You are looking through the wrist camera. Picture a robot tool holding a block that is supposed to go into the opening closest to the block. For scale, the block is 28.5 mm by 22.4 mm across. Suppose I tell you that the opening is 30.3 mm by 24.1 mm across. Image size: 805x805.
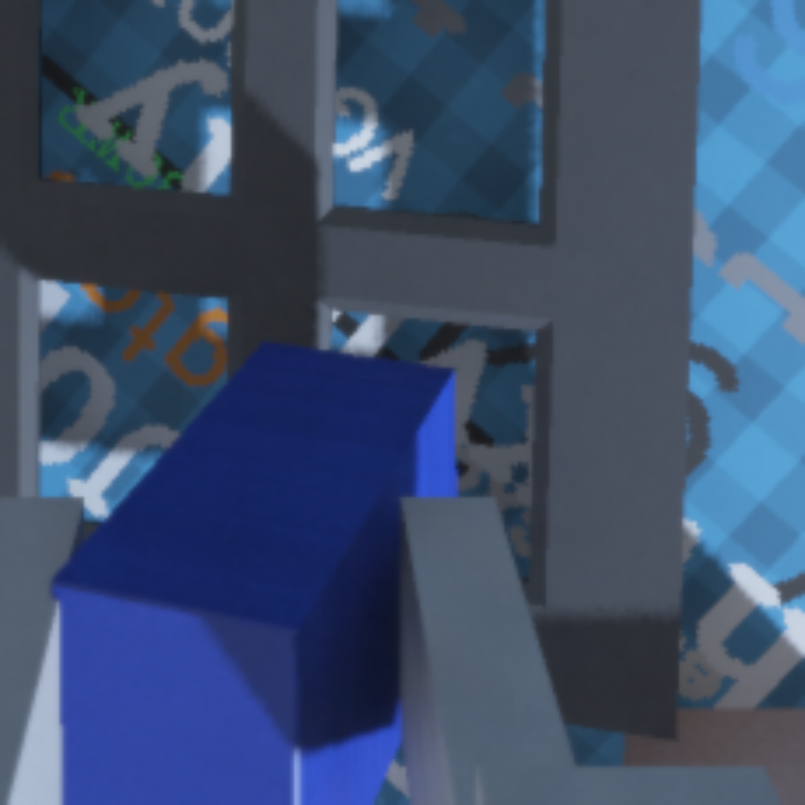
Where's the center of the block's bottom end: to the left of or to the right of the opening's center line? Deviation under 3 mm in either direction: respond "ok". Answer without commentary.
left

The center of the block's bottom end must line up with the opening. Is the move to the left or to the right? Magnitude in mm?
6 mm right

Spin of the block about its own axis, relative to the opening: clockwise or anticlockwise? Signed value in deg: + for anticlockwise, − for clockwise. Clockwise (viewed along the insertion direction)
+1.3

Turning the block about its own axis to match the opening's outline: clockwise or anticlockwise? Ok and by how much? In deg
1.3° clockwise

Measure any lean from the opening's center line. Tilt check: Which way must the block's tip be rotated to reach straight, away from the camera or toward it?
The tip must be rotated 2.5° away from the camera.

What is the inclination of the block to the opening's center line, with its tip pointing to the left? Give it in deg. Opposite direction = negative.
-7.3

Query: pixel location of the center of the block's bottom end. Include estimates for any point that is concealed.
[359, 477]

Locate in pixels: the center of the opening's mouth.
[427, 449]

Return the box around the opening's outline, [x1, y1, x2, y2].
[324, 313, 535, 587]

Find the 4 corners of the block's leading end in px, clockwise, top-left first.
[264, 340], [456, 367], [456, 618], [267, 580]

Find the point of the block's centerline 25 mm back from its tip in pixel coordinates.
[283, 595]

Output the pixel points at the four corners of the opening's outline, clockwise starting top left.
[328, 313], [535, 334], [528, 587], [324, 560]

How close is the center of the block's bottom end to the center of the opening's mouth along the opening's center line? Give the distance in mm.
10 mm

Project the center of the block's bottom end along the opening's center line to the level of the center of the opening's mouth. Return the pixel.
[373, 436]
